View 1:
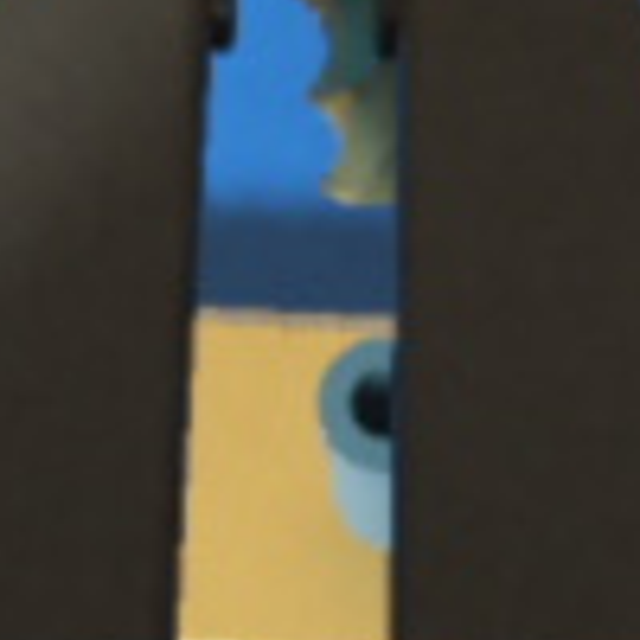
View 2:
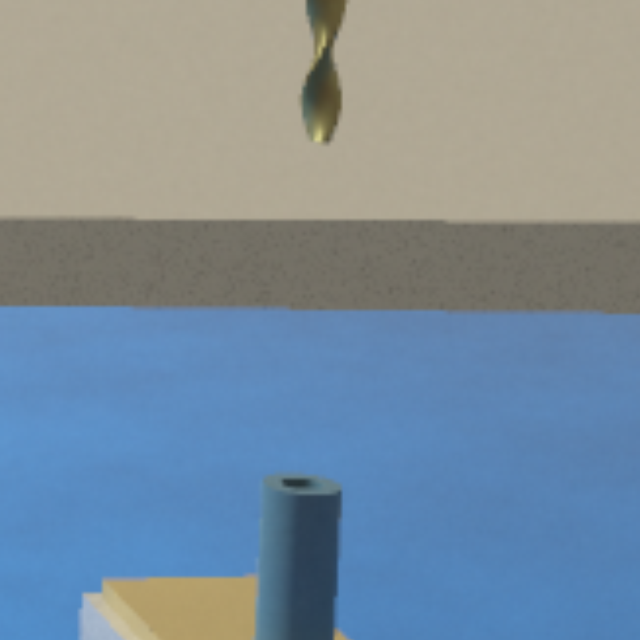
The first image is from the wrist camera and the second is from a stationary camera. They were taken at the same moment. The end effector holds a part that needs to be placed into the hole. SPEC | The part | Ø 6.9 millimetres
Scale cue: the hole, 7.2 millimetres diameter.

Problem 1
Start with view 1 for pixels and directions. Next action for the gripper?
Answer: It's lined up and straight, so push it straight in.
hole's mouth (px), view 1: [385, 403]
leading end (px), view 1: [364, 186]
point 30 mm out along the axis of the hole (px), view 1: [376, 306]
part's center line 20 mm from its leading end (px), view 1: [352, 81]
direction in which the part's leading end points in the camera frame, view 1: [0.06, 0.50, 0.87]
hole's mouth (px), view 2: [302, 483]
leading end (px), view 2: [319, 140]
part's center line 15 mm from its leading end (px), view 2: [323, 53]
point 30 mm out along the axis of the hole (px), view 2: [310, 310]
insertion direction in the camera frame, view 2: [-0.05, 1.00, 0.03]
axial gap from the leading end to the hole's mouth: 59.1 mm
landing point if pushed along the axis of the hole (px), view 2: [301, 484]
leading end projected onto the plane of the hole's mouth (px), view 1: [386, 403]
